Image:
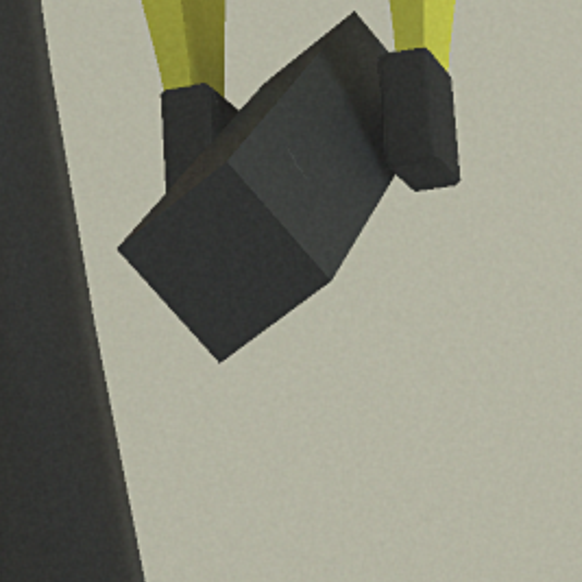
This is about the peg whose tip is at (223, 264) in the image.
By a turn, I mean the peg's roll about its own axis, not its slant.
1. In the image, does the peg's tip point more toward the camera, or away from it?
toward

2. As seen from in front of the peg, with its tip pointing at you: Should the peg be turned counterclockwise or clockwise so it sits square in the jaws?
clockwise

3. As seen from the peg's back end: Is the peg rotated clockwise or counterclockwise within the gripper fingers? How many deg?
27.9° clockwise

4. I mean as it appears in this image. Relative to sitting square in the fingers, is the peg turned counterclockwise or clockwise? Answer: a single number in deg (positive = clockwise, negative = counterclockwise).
-27.9
